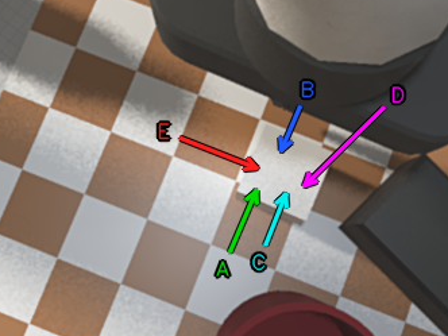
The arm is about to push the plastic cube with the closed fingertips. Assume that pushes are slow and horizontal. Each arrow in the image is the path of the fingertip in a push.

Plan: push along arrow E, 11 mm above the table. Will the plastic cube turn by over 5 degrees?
No
